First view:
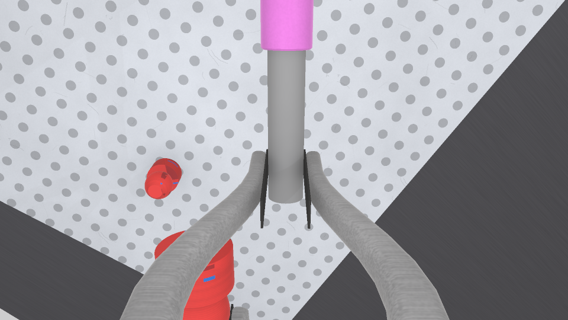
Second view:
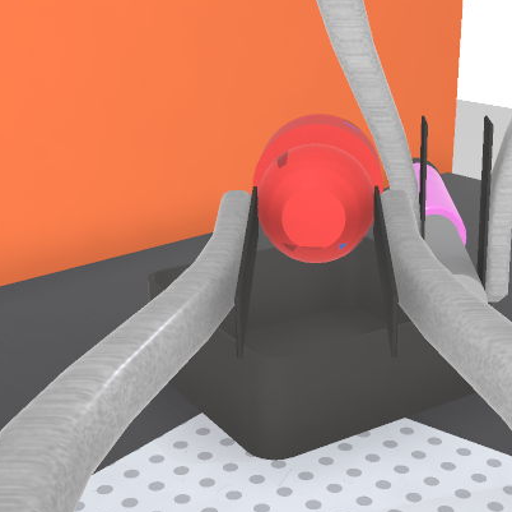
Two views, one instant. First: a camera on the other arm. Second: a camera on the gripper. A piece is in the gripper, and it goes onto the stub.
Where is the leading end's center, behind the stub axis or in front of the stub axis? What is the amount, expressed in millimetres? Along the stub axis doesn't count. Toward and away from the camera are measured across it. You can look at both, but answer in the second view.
in front, 33.6 mm
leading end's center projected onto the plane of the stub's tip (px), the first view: [193, 232]
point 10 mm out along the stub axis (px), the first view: [285, 220]
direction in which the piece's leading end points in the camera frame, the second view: [0.03, -0.23, 0.97]
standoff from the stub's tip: 5.1 mm
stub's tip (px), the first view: [285, 196]
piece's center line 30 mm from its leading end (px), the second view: [314, 209]
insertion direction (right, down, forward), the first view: [0.00, -0.95, -0.32]
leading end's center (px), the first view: [194, 246]
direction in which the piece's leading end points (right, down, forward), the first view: [0.00, -0.95, -0.33]
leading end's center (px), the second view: [319, 174]
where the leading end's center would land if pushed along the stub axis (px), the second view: [320, 169]
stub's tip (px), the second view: [456, 303]
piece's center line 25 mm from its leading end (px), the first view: [199, 311]
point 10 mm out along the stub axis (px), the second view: [462, 319]
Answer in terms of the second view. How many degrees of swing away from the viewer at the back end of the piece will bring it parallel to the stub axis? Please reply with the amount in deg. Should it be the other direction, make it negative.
-1
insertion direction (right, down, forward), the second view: [0.03, -0.22, 0.98]
